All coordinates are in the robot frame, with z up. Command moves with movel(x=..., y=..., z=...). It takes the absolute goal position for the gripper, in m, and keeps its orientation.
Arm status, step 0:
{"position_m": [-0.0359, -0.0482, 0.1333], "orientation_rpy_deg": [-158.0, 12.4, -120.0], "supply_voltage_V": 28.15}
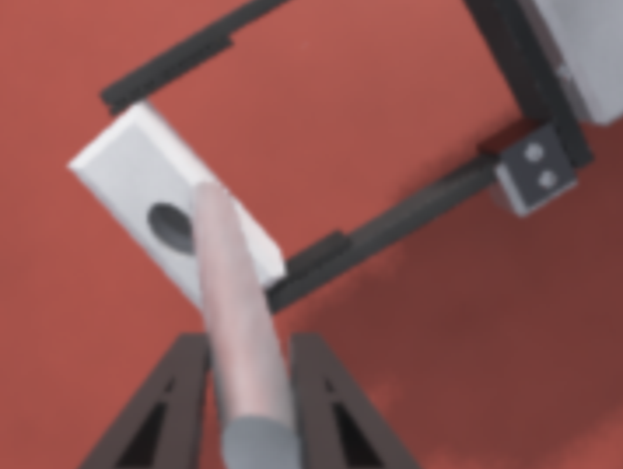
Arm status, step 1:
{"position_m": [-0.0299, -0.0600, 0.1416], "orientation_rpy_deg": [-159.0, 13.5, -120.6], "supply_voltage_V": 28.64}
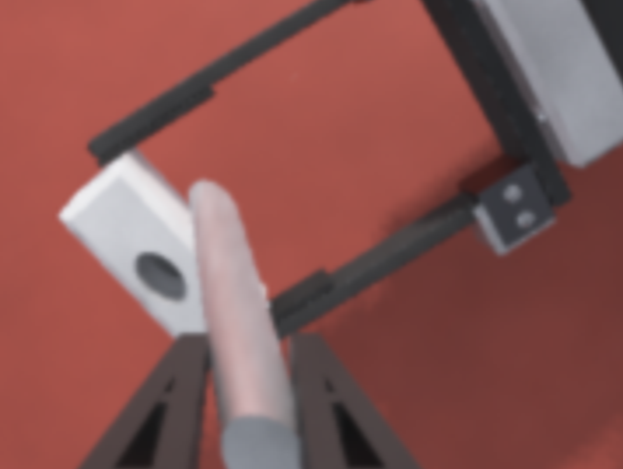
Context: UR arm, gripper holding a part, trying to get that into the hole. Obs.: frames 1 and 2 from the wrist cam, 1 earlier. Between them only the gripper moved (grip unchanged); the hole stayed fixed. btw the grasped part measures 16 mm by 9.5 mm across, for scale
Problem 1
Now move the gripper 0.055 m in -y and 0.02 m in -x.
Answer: movel(x=-0.0499, y=-0.1150, z=0.1416)
